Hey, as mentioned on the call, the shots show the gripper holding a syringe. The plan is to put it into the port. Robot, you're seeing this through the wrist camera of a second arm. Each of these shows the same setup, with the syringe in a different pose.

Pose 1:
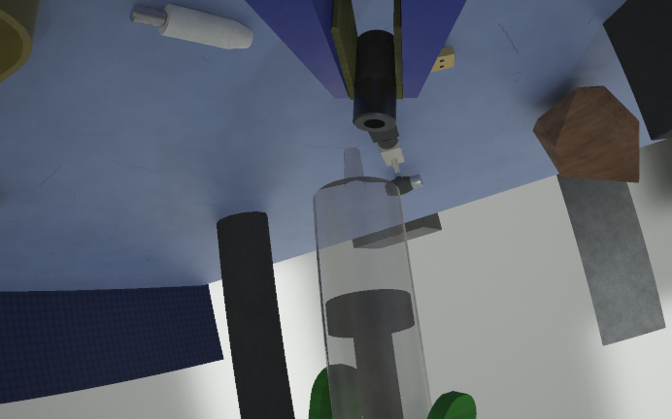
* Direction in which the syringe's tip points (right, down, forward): [-0.14, -0.91, 0.40]

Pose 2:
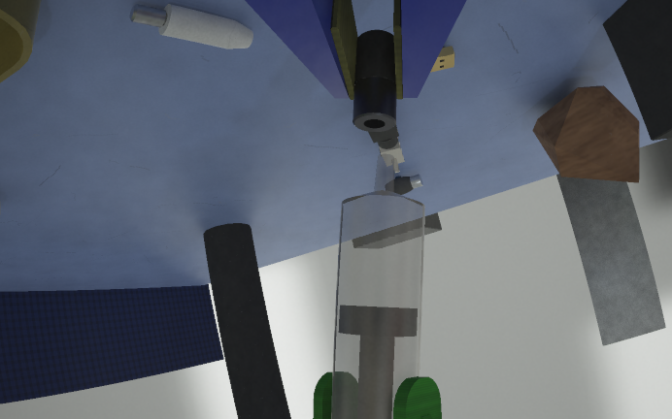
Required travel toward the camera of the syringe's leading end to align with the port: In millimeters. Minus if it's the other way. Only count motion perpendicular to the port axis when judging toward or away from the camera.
2.4
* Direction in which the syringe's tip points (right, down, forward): [0.04, -0.97, 0.22]

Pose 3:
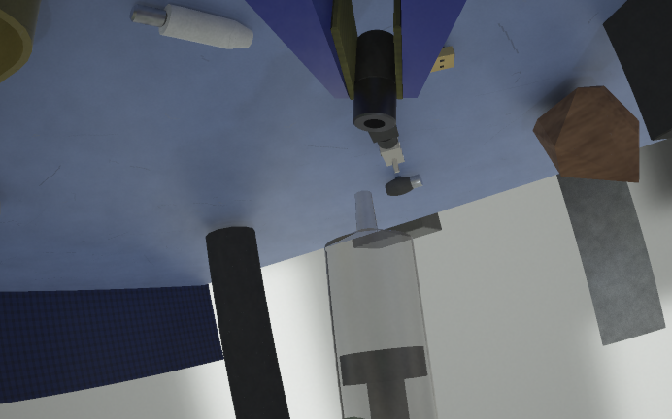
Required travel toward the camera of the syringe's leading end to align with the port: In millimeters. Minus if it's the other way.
-0.1
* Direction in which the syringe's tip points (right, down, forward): [-0.13, -0.93, 0.35]

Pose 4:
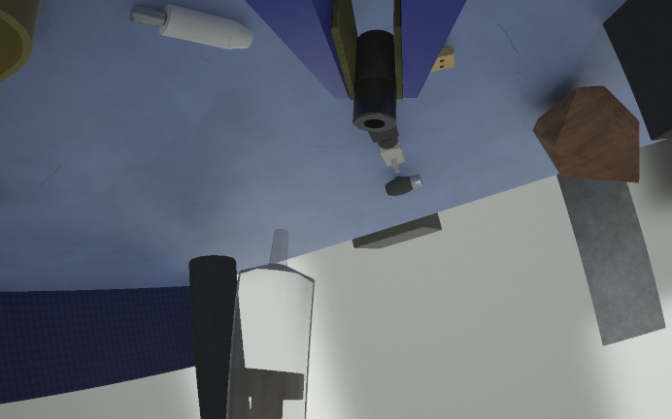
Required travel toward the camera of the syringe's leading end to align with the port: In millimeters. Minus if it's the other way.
16.1
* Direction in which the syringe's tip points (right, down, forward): [0.04, -0.94, 0.33]

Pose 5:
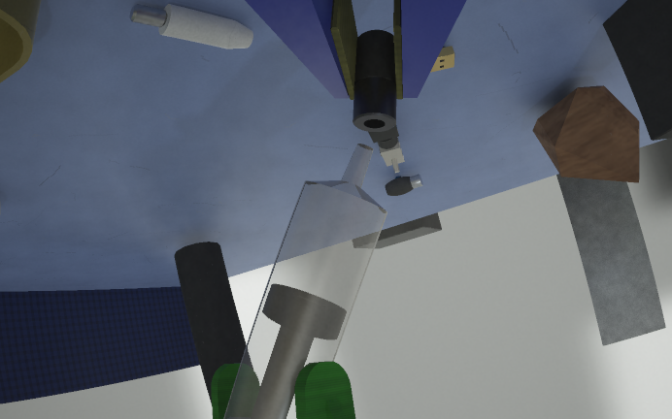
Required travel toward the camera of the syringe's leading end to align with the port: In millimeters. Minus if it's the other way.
-5.5
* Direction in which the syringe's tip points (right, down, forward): [0.34, -0.93, 0.11]

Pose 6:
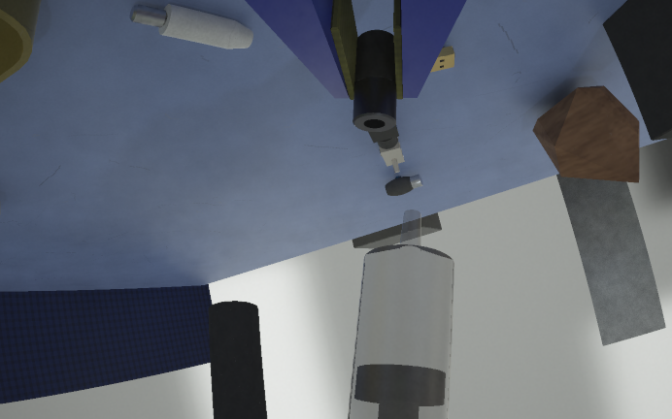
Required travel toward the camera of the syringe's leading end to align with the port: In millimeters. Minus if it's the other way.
0.3
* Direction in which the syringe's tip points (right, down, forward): [0.07, -0.88, 0.48]

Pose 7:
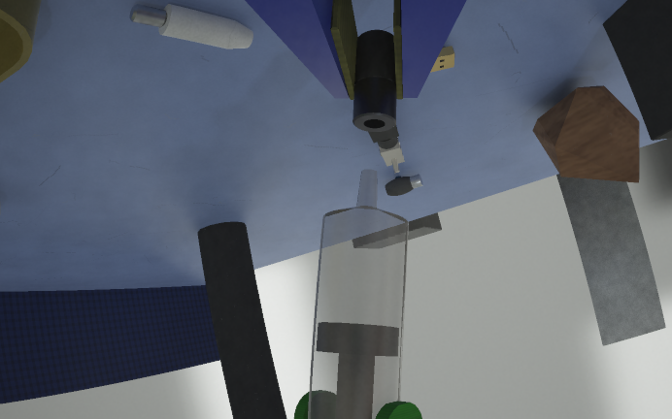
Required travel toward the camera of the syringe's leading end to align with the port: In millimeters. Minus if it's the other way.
1.5
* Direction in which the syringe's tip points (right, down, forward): [0.05, -0.95, 0.30]

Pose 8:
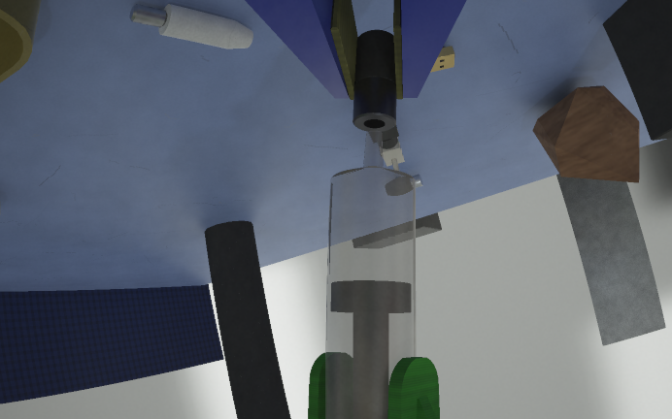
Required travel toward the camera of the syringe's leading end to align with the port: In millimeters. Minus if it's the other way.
0.0
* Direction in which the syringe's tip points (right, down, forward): [0.00, -0.97, 0.25]
